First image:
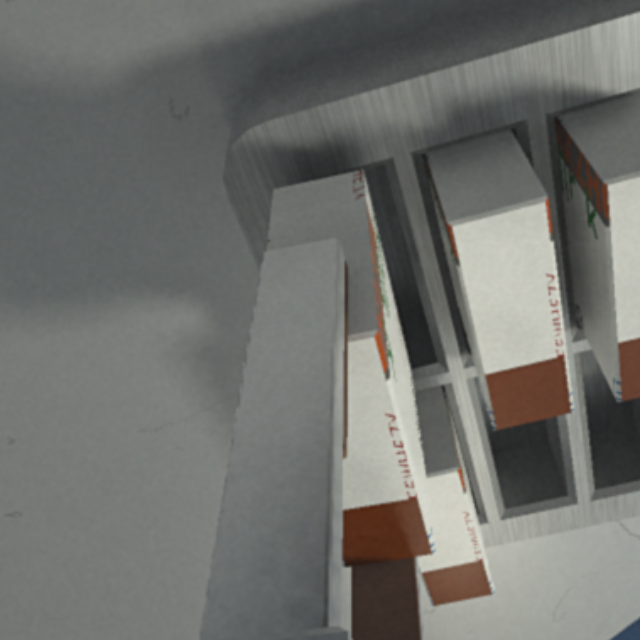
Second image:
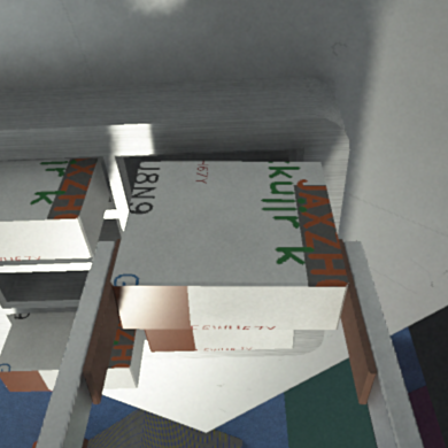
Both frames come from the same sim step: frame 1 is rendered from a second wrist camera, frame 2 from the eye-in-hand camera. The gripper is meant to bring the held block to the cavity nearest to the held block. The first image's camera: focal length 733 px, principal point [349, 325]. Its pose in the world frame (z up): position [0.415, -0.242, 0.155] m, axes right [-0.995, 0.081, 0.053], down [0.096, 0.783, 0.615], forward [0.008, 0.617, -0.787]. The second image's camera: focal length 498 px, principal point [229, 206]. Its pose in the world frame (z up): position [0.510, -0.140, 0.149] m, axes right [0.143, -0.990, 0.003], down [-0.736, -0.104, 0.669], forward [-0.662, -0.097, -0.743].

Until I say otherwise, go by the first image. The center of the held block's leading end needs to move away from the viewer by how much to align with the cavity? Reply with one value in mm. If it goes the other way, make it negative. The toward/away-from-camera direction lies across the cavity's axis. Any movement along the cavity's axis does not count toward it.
5.5
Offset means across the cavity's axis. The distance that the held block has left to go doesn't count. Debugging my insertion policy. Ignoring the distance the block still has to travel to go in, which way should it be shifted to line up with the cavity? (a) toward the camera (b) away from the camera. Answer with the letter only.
b
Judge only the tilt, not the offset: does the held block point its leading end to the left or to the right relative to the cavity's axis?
right
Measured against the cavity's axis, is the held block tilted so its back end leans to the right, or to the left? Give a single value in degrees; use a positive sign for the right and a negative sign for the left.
-2
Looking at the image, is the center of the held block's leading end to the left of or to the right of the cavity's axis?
left
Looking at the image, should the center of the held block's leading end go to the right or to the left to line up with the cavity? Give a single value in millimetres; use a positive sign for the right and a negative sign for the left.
5.1
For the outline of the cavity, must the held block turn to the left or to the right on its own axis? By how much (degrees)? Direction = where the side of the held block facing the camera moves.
3 degrees left
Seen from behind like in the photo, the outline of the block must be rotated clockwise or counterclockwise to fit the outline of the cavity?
counterclockwise
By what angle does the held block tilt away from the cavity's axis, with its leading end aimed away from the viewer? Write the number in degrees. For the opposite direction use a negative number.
-1
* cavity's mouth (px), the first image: [374, 289]
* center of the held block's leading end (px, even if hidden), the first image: [349, 290]
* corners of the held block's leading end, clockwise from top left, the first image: [278, 189], [360, 171], [408, 372], [341, 384]
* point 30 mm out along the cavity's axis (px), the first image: [386, 382]
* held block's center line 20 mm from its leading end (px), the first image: [352, 353]
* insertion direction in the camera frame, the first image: [-0.05, -0.61, 0.79]
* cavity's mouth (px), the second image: [211, 180]
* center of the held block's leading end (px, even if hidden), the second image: [230, 183]
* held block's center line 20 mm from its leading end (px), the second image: [230, 228]
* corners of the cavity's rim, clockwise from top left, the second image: [121, 160], [297, 153], [295, 199], [132, 205]
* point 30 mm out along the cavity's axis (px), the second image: [208, 249]
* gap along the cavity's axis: 6.9 mm
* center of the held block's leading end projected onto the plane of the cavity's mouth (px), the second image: [230, 169]
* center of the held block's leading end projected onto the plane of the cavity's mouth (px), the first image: [348, 271]
